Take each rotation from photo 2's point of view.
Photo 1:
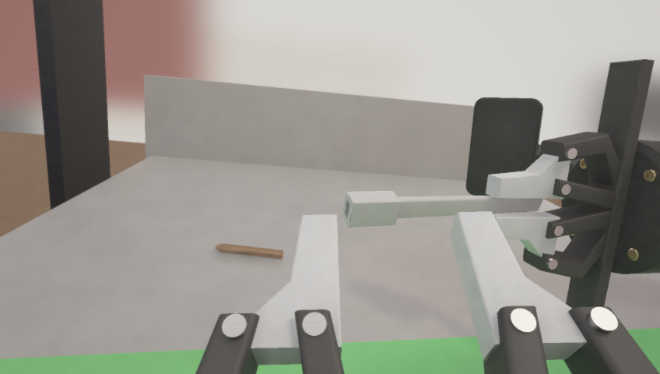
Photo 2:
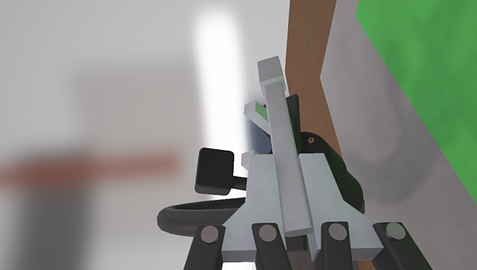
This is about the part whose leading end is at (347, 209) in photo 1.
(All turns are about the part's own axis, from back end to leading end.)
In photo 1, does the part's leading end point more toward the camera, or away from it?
Toward
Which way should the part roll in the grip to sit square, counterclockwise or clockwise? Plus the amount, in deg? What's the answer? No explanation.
Clockwise, 17.2°
